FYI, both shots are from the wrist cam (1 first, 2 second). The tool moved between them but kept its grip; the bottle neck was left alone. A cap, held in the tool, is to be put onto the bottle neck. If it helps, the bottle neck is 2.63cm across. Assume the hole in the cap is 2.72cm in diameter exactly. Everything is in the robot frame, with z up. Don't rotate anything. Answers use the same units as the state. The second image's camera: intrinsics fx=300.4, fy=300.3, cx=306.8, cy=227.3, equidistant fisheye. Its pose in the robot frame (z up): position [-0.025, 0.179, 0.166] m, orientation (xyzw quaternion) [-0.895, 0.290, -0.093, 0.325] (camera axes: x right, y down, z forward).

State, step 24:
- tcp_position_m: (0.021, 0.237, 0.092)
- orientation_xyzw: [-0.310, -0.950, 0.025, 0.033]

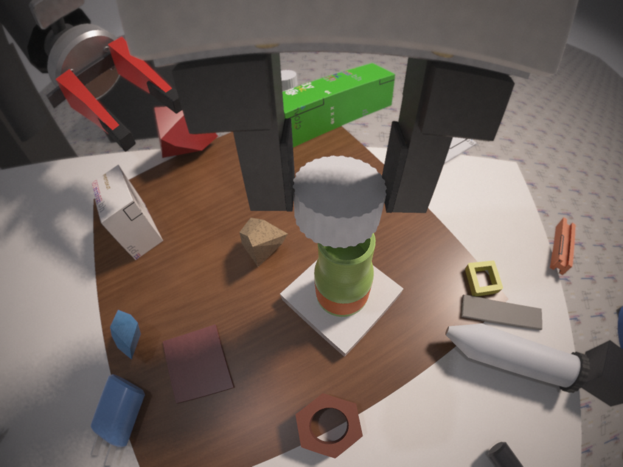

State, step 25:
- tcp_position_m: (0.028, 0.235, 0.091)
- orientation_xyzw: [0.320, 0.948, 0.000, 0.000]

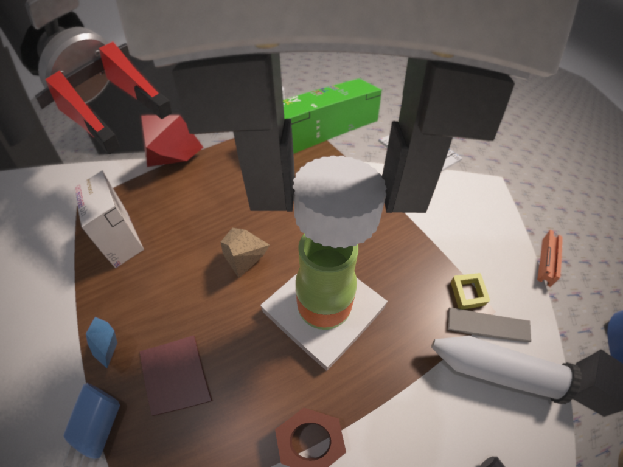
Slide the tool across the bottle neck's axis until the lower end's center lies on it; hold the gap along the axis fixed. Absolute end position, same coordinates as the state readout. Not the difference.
(0.026, 0.237, 0.091)
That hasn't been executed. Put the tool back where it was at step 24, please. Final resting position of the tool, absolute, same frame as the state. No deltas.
(0.021, 0.237, 0.092)
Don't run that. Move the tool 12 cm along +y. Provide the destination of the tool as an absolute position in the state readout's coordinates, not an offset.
(0.028, 0.355, 0.091)
